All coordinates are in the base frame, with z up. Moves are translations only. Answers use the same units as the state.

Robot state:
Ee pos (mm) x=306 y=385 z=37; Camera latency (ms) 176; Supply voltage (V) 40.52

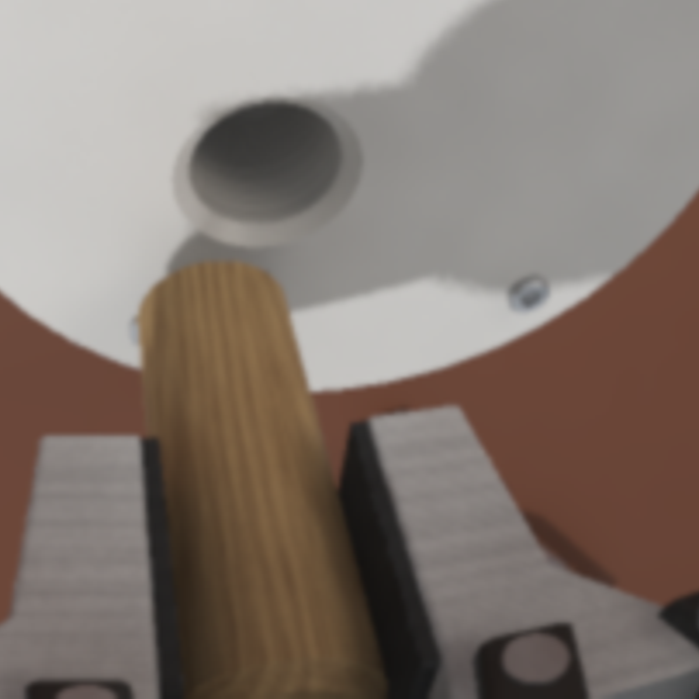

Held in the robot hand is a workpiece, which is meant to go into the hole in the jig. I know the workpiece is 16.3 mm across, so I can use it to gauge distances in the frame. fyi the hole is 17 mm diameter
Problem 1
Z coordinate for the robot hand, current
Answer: 37

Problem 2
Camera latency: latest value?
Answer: 176 ms

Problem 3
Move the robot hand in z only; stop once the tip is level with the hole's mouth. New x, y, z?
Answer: x=306 y=385 z=32
